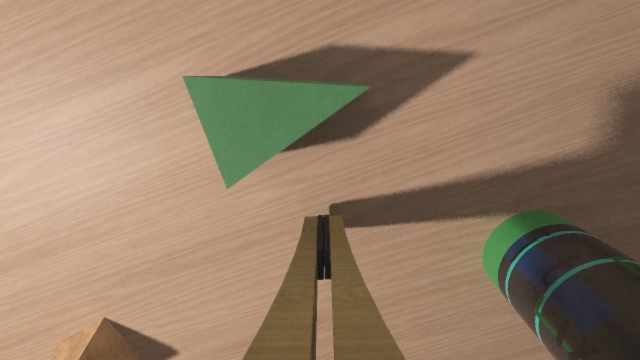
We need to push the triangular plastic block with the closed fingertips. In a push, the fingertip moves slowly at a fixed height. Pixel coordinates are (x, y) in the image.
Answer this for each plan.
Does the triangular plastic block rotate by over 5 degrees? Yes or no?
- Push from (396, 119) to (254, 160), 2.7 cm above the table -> Yes
